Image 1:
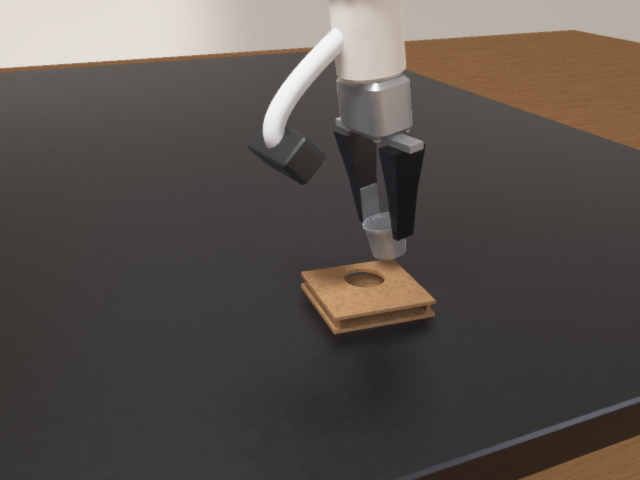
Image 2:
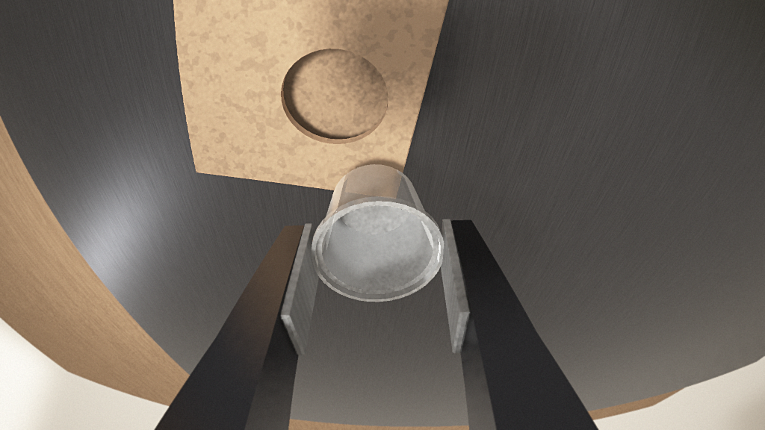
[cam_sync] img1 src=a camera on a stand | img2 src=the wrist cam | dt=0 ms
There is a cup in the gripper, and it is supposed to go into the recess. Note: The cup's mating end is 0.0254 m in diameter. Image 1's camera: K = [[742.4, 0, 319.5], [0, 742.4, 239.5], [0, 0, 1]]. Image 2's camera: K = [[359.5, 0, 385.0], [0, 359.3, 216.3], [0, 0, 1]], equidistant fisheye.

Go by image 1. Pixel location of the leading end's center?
(389, 251)
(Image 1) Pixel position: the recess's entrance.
(364, 277)
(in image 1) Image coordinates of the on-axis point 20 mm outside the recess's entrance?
(365, 252)
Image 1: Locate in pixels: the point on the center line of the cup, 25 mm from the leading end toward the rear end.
(384, 221)
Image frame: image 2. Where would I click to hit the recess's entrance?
(333, 99)
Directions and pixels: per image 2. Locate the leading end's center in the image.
(374, 201)
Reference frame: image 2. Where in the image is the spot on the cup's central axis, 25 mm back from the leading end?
(378, 257)
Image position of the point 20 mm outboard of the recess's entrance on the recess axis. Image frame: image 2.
(322, 138)
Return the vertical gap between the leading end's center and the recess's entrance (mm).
10.1 mm
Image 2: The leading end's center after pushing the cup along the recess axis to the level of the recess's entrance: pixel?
(375, 180)
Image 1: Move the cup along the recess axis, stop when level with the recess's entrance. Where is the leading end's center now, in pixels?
(388, 263)
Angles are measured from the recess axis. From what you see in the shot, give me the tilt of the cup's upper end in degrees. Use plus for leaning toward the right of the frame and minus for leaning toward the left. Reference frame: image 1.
-10.9°
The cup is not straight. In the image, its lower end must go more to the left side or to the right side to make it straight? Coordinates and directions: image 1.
left
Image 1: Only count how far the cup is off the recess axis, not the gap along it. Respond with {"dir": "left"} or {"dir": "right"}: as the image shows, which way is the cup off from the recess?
{"dir": "right"}
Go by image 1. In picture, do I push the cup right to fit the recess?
No
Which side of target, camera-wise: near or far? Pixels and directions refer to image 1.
Far.
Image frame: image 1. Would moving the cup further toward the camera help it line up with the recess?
Yes
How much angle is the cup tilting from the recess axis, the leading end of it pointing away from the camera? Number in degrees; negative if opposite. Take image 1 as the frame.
2.2
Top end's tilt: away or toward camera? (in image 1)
toward
